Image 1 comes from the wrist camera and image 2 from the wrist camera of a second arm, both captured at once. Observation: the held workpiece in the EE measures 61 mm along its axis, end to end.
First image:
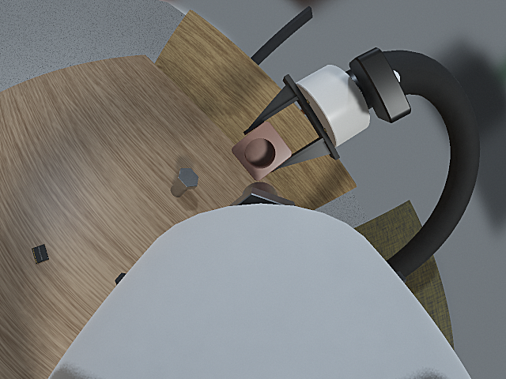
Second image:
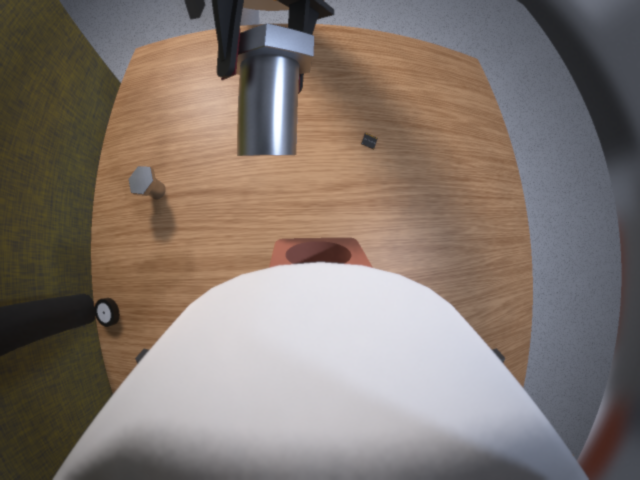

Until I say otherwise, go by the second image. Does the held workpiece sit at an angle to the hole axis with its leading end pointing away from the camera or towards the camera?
Towards
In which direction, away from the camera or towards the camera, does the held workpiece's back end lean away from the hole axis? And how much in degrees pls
3° away
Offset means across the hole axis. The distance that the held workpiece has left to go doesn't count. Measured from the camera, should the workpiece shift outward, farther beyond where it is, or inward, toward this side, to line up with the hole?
Inward
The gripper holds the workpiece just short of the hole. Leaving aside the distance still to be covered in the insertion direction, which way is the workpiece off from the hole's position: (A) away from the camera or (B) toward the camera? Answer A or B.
A
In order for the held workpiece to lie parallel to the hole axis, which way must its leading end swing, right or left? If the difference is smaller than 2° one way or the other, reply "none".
none
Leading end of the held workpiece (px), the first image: x=259, y=199
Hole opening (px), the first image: x=260, y=153
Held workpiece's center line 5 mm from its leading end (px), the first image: x=259, y=201
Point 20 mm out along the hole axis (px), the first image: x=261, y=155
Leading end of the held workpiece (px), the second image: x=266, y=155
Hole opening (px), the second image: x=318, y=253
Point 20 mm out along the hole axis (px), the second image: x=318, y=211
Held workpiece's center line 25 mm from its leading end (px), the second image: x=267, y=107
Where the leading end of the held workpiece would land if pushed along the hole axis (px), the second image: x=270, y=236
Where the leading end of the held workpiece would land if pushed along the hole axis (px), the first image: x=257, y=186
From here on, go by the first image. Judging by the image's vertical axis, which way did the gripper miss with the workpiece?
Down
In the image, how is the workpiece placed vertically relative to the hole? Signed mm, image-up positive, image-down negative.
-33.7 mm
